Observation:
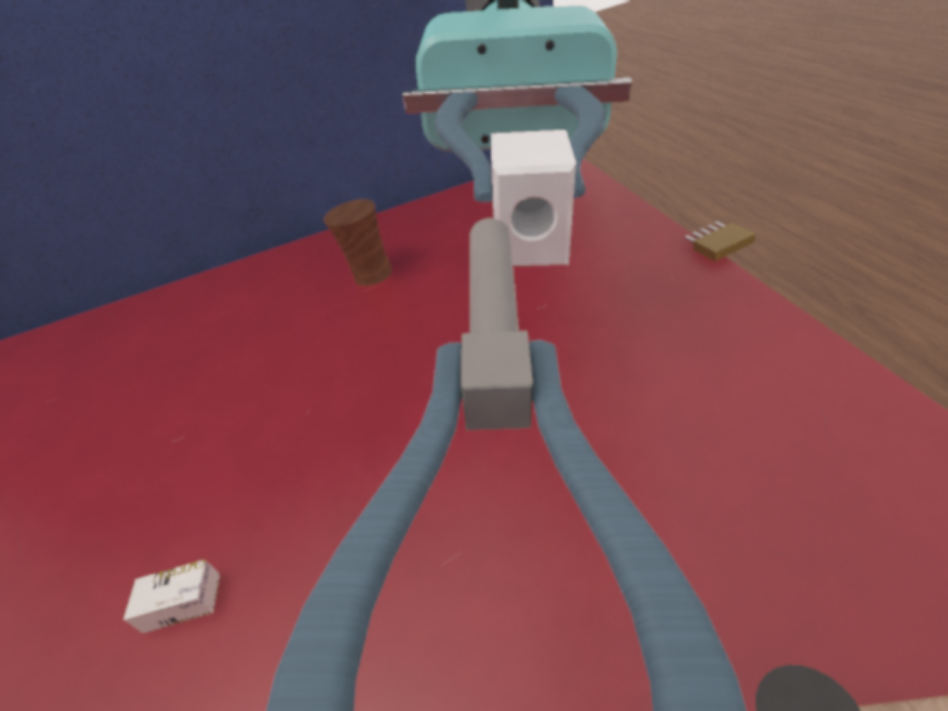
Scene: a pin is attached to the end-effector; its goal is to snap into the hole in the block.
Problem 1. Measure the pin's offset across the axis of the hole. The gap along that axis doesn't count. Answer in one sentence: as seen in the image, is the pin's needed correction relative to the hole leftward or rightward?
Its needed correction is rightward.
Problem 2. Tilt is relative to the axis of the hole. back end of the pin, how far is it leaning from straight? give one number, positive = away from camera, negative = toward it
+4°
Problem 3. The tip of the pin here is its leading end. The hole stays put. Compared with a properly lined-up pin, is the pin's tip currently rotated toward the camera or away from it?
The tip is rotated 4° toward the camera.
